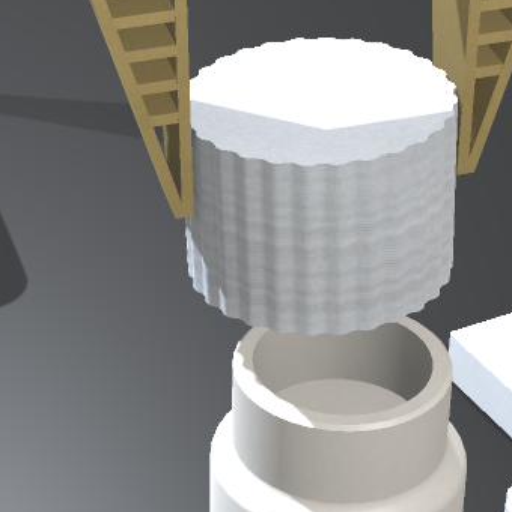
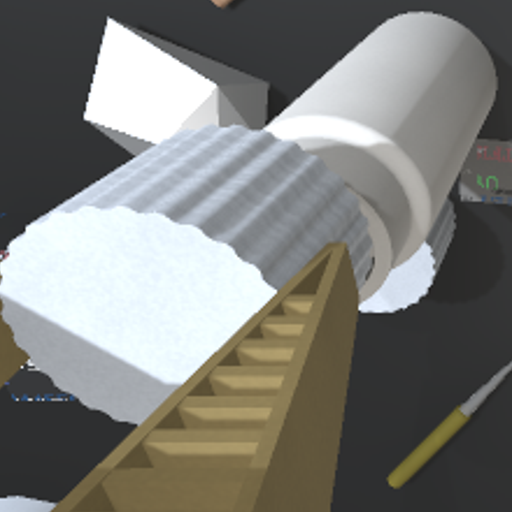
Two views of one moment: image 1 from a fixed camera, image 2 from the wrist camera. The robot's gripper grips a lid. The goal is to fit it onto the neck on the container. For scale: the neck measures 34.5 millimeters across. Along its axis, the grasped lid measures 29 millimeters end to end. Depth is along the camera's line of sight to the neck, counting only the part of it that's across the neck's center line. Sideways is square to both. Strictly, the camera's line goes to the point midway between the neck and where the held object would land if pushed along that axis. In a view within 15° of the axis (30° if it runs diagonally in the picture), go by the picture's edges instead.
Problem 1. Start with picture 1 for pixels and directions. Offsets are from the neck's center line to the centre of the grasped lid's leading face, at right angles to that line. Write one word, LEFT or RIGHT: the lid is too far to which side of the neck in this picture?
LEFT

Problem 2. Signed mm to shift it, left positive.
-4 mm

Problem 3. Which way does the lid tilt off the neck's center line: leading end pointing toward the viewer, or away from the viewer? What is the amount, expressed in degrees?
1 degree toward

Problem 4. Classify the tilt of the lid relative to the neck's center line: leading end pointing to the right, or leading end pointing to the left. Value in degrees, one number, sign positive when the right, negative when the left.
2

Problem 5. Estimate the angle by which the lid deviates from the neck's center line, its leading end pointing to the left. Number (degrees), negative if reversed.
-2

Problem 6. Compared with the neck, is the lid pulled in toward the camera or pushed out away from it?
Pushed out

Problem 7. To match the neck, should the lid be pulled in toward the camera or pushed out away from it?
Pulled in
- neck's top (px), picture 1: (342, 360)
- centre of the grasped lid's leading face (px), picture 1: (319, 261)
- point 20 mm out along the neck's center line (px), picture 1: (347, 253)
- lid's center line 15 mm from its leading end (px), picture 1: (318, 179)
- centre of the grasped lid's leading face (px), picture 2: (254, 231)
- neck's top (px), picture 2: (302, 245)
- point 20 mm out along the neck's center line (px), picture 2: (256, 306)
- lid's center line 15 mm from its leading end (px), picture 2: (207, 277)
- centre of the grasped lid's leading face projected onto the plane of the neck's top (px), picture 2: (283, 199)
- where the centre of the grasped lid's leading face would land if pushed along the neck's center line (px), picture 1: (317, 323)
